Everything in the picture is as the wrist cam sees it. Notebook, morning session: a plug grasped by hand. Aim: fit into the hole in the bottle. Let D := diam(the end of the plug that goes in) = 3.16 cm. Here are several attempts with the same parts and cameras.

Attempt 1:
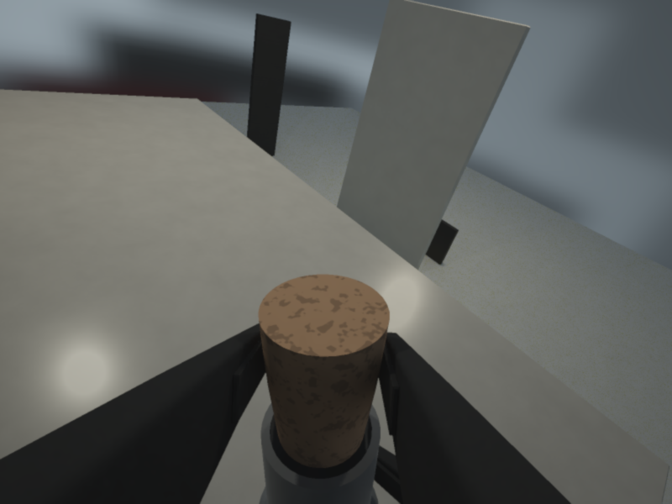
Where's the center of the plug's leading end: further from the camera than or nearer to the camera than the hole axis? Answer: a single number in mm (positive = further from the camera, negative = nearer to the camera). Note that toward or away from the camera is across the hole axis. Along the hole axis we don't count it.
0

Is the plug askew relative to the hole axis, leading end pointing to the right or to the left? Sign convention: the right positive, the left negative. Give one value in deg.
0

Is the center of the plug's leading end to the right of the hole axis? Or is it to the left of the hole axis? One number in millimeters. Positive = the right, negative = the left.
0
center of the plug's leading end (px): (321, 423)
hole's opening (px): (321, 425)
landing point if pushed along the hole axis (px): (321, 424)
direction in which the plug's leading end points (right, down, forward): [-0.04, 0.89, 0.46]

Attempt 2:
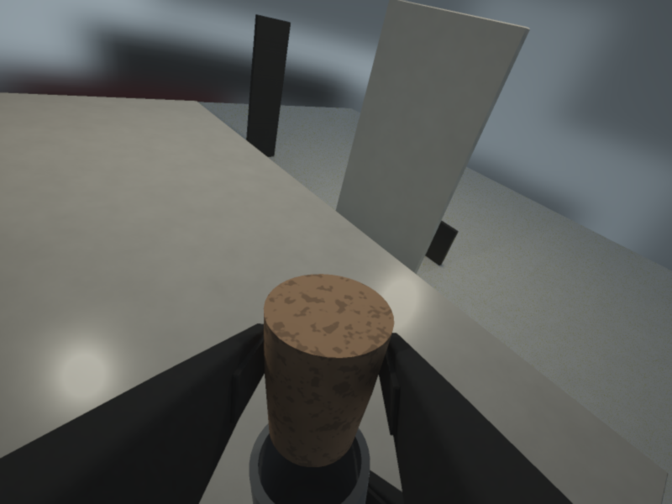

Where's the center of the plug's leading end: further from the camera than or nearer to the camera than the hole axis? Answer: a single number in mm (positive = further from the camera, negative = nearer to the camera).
5

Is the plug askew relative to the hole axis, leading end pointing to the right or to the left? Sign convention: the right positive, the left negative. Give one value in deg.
-5

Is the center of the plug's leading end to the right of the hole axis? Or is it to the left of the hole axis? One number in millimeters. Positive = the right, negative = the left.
1
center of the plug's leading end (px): (312, 422)
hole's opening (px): (310, 456)
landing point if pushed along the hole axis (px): (312, 439)
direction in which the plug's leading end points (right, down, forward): [-0.13, 0.88, 0.46]

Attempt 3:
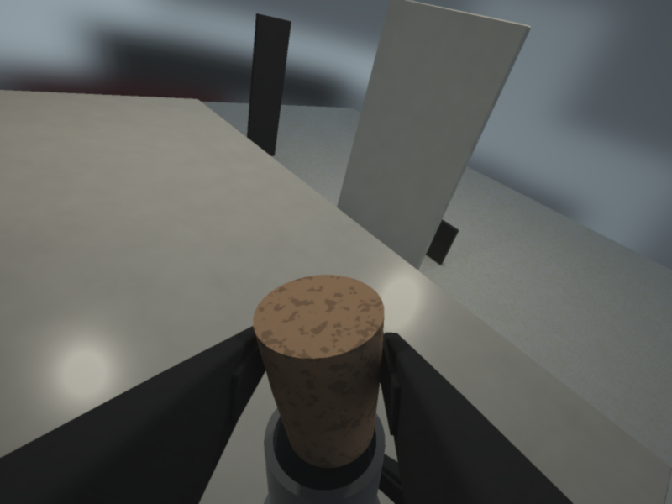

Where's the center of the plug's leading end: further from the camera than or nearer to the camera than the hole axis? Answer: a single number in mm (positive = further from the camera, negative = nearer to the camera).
3

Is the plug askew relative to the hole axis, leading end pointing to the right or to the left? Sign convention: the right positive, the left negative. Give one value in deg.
6

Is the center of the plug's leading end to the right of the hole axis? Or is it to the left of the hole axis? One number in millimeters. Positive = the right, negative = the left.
2
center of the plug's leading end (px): (330, 423)
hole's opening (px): (325, 434)
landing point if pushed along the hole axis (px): (330, 426)
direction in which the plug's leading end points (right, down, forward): [0.06, 0.88, 0.47]

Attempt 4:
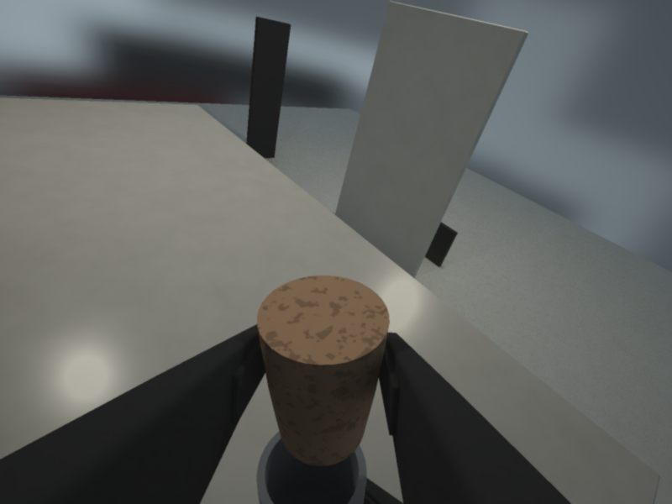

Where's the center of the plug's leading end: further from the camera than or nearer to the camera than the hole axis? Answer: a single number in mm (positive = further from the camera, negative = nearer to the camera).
2

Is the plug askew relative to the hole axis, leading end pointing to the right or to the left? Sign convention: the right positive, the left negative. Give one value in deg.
1

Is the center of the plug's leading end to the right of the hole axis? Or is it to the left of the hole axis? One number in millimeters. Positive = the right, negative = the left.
3
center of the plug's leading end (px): (322, 421)
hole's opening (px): (312, 467)
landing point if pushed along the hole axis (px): (321, 462)
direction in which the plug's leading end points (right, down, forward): [-0.03, 0.86, 0.50]

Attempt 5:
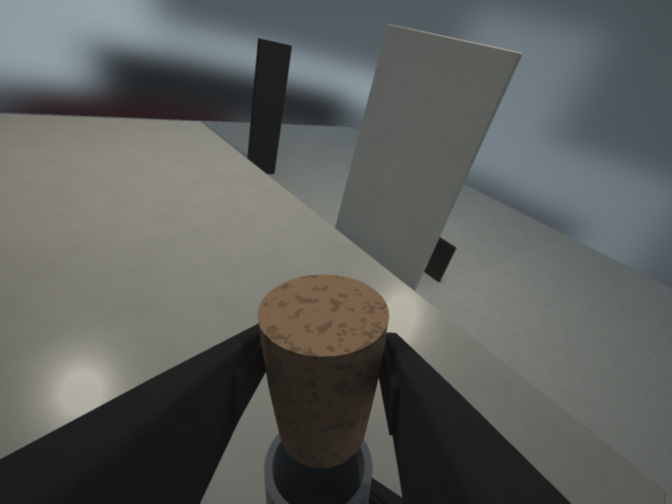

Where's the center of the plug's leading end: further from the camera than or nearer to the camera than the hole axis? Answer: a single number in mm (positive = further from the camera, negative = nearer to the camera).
-2

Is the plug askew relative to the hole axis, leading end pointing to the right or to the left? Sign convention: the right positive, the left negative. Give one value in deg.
1

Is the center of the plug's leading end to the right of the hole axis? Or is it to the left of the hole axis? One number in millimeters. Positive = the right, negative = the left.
1
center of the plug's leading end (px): (322, 423)
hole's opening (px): (318, 461)
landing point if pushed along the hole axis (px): (321, 468)
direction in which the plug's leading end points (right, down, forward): [-0.03, 0.89, 0.46]

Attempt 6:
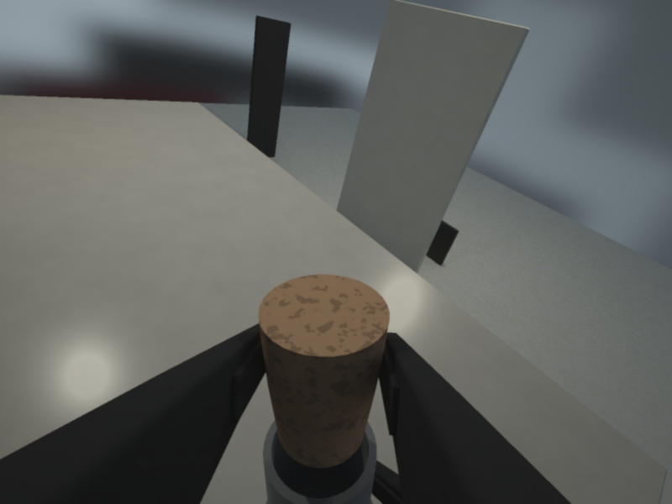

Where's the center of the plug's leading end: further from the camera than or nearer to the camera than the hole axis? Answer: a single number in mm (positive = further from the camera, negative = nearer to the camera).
0

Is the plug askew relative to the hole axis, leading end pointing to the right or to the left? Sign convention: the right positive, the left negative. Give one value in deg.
0

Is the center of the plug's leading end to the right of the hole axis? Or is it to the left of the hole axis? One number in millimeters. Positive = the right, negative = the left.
0
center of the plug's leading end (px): (321, 423)
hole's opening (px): (320, 444)
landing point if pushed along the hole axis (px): (320, 445)
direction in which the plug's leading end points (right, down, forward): [-0.04, 0.89, 0.46]

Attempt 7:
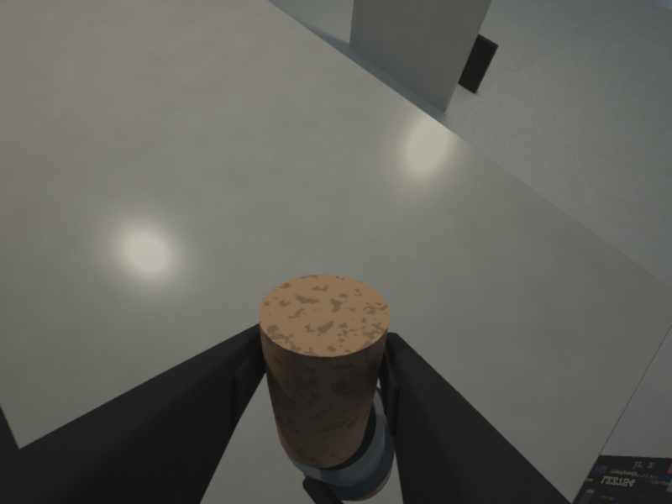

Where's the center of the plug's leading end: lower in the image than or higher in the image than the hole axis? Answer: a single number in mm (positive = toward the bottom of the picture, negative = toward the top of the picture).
4

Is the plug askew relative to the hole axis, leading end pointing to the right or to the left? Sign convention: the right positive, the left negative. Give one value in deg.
-8

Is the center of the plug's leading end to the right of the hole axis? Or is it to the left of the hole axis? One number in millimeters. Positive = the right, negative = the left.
-1
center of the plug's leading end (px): (321, 423)
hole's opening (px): (331, 416)
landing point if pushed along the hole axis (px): (327, 430)
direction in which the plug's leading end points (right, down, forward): [-0.04, 0.89, 0.46]

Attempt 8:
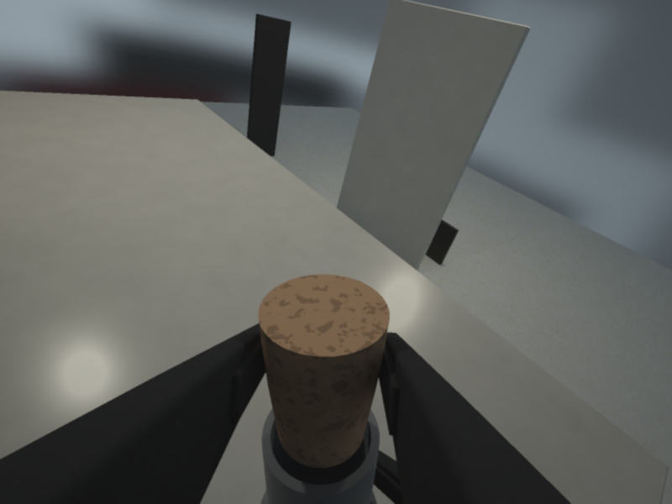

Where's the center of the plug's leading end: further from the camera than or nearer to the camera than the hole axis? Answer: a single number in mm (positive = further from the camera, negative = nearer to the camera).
0

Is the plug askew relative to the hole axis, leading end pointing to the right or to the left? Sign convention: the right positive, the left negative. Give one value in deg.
0

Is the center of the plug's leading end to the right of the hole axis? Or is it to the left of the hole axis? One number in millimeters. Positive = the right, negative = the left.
0
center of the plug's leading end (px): (321, 423)
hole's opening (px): (321, 431)
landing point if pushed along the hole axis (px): (321, 431)
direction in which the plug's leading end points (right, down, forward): [-0.04, 0.89, 0.46]
